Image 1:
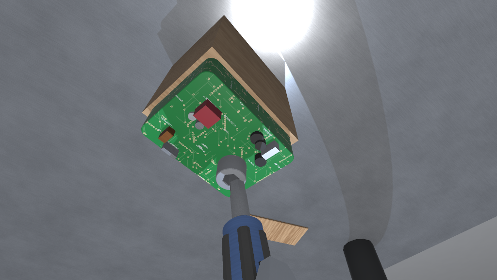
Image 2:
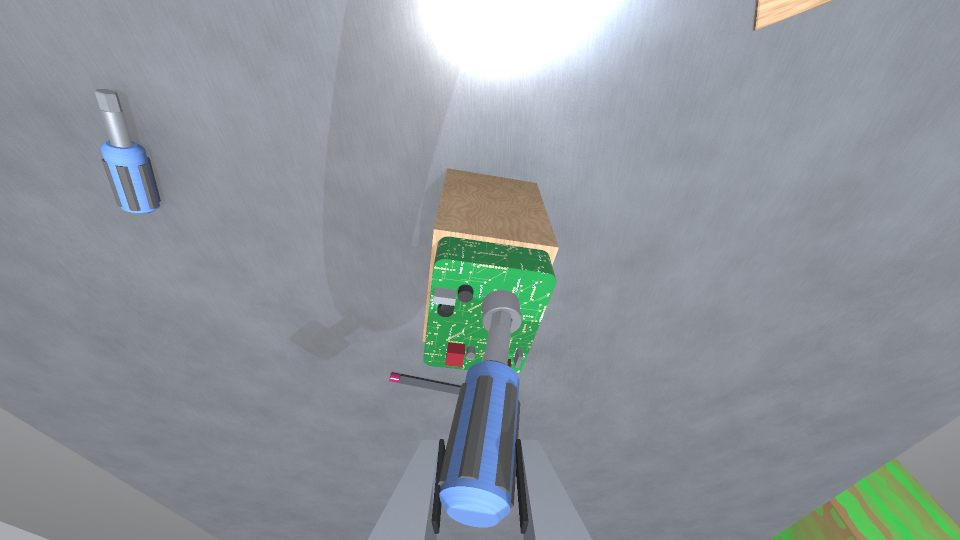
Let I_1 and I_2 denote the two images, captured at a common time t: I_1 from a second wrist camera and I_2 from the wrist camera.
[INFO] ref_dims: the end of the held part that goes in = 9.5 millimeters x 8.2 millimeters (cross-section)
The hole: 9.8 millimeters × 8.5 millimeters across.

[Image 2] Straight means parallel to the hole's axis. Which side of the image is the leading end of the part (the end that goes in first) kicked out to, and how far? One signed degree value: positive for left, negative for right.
-8.6°

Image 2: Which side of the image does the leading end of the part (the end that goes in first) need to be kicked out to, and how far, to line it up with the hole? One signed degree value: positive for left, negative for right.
8.6°

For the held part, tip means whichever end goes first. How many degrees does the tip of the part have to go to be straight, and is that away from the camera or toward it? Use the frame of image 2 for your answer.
2.9°, toward the camera

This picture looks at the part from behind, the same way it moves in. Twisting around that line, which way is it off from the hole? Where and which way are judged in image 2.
Counterclockwise.

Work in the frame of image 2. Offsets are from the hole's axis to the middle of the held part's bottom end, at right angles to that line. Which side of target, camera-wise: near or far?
Near.

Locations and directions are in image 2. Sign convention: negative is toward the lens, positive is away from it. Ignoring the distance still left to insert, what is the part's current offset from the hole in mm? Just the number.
-4.4
